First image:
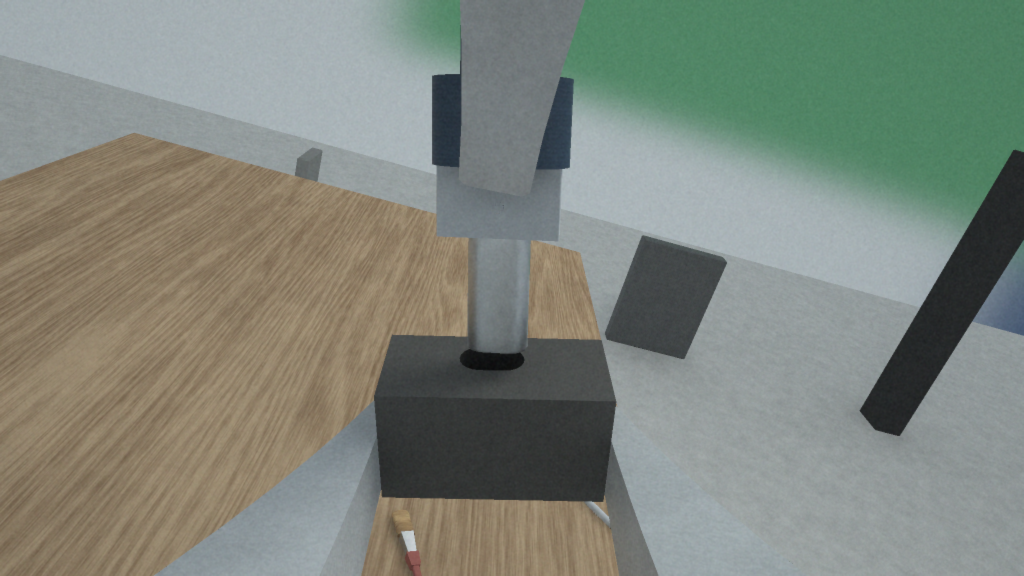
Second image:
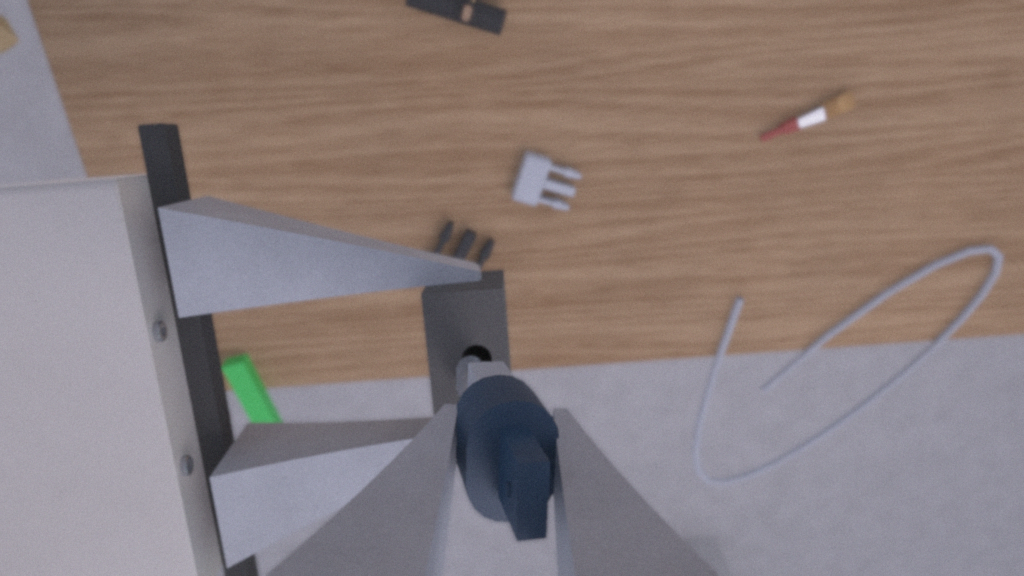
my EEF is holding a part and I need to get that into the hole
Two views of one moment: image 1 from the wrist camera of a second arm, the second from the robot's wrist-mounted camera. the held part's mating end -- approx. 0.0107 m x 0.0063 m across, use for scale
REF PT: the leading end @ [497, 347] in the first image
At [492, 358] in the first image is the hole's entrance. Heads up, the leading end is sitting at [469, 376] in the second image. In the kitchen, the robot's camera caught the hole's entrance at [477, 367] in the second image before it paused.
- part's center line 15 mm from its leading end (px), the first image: [498, 264]
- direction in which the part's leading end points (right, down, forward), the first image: [-0.02, 0.97, 0.24]
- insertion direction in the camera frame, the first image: [-0.03, 0.89, 0.46]
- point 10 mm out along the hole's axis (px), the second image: [475, 382]
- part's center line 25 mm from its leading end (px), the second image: [489, 417]
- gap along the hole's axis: 4 mm
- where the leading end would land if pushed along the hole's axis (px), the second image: [470, 371]
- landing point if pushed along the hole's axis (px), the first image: [496, 364]
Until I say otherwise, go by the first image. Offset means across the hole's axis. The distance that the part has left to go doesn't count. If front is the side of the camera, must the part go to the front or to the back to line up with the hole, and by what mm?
To the back, 2 mm.
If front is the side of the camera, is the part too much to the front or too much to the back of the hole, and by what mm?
Too much to the front, 2 mm.
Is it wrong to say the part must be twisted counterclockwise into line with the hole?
No
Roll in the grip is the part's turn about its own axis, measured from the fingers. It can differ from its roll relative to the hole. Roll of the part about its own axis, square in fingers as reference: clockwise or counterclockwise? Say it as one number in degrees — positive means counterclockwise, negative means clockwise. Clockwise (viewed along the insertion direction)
0
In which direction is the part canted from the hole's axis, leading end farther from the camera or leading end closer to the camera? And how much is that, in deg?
13° closer
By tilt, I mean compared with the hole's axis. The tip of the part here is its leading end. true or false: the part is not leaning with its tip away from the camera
true
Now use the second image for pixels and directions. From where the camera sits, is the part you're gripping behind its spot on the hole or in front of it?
Behind
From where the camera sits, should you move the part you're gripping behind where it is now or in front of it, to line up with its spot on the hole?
In front
